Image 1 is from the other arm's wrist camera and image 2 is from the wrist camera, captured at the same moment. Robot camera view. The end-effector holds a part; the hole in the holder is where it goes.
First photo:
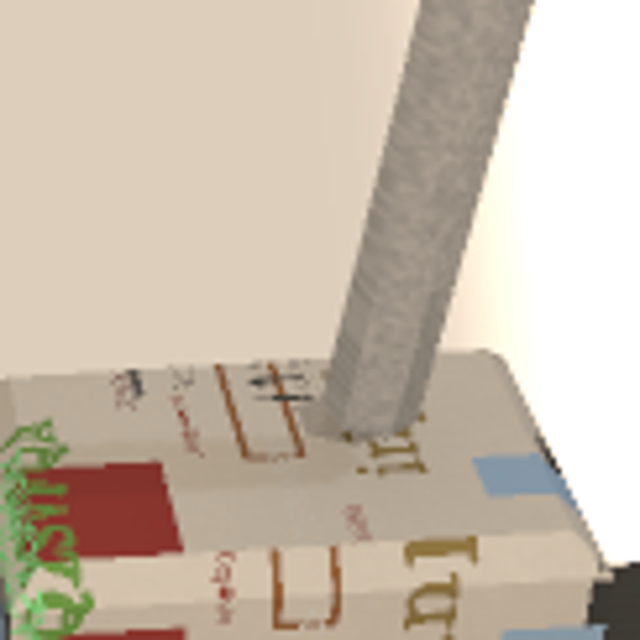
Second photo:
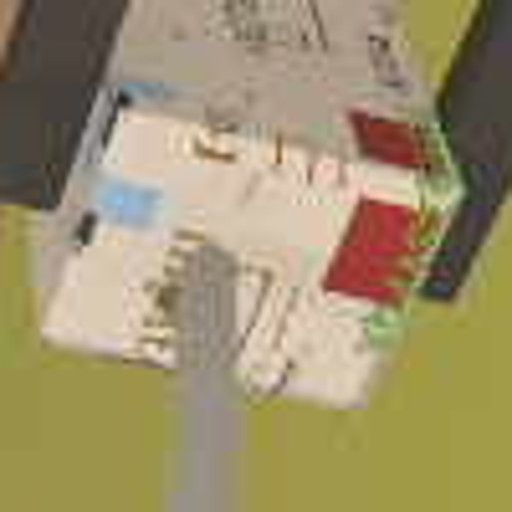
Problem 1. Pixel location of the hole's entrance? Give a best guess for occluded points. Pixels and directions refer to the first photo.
x=347, y=417
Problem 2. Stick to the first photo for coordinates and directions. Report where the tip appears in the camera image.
x=367, y=416
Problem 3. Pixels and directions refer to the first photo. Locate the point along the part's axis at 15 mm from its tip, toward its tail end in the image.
x=428, y=187
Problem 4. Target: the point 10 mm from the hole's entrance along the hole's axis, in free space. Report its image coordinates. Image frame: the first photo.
x=360, y=272
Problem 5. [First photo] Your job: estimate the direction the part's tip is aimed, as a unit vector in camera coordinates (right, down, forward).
[-0.09, 0.77, 0.63]
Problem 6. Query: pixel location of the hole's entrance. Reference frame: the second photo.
x=189, y=297
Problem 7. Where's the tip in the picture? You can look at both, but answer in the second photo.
x=208, y=268
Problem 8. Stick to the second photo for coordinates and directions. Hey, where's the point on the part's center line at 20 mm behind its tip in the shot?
x=205, y=368
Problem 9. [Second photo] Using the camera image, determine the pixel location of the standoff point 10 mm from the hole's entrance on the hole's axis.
x=200, y=350
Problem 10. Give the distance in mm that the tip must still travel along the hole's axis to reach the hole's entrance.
3 mm
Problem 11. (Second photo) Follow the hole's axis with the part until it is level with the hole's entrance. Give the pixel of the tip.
x=205, y=254
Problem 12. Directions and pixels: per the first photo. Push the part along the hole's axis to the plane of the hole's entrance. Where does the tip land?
x=363, y=457
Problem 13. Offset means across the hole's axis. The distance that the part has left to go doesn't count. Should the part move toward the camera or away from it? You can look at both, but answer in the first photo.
away
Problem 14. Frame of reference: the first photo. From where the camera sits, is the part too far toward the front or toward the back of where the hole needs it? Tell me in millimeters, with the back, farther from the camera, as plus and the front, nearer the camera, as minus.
-5 mm
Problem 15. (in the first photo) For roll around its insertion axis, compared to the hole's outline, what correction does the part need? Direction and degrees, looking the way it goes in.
Clockwise 15°
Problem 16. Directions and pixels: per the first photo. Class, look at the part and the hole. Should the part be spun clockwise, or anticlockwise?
clockwise
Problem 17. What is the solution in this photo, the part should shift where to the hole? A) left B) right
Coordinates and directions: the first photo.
A
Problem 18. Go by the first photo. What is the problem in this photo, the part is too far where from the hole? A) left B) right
B
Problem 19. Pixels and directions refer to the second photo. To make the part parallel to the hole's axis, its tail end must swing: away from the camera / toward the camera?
away
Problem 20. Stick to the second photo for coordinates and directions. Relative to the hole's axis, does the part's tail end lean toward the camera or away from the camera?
toward
